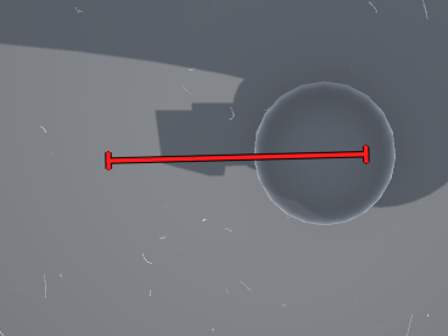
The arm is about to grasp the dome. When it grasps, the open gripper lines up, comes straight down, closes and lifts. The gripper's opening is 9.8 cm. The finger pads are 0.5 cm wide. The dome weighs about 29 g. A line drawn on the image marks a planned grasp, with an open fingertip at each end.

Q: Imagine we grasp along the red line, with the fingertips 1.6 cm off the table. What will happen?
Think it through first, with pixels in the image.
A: Open fingertips: (108, 160) and (366, 154)
Way in: a finger hits the dome at (368, 164).
Answer: A finger hits the dome on the way in.
